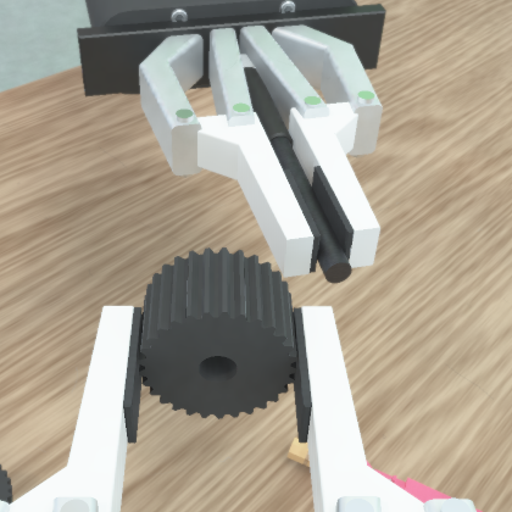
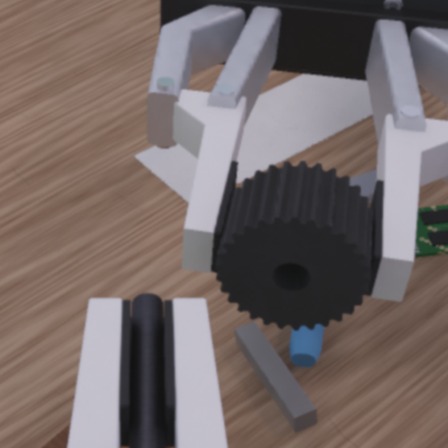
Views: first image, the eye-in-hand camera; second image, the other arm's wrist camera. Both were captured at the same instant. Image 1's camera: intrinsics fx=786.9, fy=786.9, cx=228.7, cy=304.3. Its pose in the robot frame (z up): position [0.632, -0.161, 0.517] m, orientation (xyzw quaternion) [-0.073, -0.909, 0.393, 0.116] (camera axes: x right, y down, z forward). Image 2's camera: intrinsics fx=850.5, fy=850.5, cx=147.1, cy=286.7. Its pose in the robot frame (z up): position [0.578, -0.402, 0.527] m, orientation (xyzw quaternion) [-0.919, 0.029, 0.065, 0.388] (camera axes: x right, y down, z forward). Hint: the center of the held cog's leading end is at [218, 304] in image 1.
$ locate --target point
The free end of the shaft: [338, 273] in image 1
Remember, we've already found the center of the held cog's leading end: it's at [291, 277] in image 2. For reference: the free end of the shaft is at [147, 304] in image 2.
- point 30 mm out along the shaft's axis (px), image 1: [386, 374]
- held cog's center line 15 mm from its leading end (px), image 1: [218, 356]
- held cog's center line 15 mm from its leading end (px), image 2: [297, 229]
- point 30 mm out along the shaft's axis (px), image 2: [147, 210]
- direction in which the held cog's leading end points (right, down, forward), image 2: [-0.21, 0.69, -0.70]
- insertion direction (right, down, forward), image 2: [0.00, 0.68, -0.73]
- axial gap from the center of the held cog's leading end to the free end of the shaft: 0.60 cm
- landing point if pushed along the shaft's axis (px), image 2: [295, 297]
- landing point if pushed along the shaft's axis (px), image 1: [212, 284]
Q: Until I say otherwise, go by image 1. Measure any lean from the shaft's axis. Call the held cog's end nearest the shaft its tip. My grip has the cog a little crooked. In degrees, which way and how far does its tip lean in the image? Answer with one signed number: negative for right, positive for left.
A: -11°
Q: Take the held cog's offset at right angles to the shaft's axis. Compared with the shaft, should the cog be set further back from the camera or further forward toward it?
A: Further back
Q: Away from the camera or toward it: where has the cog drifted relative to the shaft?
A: Toward it
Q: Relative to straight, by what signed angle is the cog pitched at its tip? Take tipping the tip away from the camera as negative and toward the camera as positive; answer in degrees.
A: -5°
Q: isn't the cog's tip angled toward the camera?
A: no
